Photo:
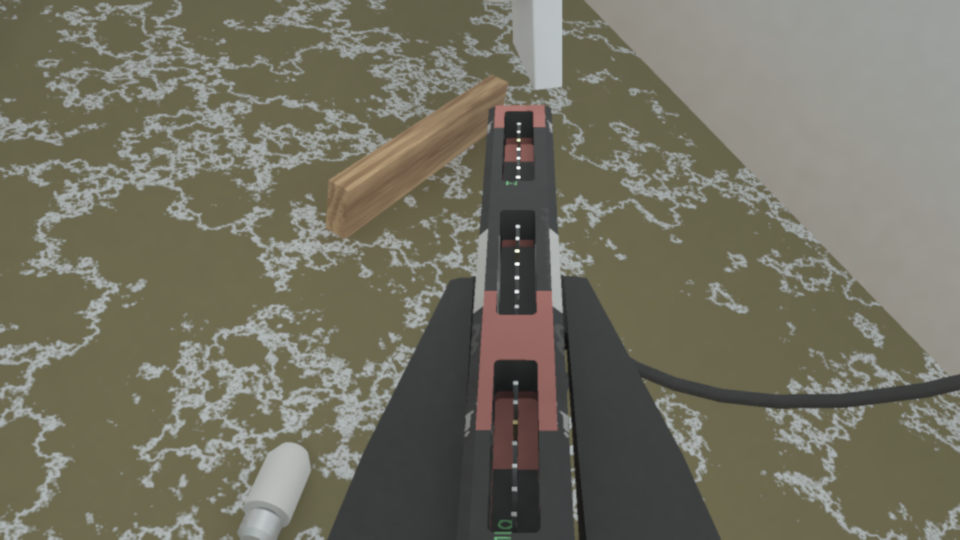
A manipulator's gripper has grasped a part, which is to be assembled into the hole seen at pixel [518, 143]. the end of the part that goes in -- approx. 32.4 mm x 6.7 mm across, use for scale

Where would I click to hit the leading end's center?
(536, 63)

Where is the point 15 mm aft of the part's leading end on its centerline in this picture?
(534, 4)

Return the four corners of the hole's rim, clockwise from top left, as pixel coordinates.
(504, 111), (533, 110), (534, 181), (501, 181)

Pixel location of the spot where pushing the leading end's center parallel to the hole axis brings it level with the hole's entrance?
(536, 102)

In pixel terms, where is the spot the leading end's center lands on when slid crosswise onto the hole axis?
(518, 102)

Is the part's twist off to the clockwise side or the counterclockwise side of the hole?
counterclockwise

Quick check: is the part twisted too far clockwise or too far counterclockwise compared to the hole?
counterclockwise

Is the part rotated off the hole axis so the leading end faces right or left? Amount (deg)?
right, 1.4°

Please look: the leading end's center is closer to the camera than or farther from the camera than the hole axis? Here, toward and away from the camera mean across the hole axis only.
farther

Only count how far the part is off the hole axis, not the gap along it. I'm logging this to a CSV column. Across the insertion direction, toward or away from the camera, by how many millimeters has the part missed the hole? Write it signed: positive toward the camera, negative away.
-20.8

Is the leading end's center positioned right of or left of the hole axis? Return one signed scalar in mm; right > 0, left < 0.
4.4

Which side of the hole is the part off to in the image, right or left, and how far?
Right, 4.4 mm

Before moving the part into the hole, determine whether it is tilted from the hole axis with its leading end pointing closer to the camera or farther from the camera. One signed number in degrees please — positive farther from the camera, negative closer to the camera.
-2.9

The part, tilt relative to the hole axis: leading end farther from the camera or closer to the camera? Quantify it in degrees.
closer, 2.9°

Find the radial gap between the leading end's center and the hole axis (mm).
21.2 mm
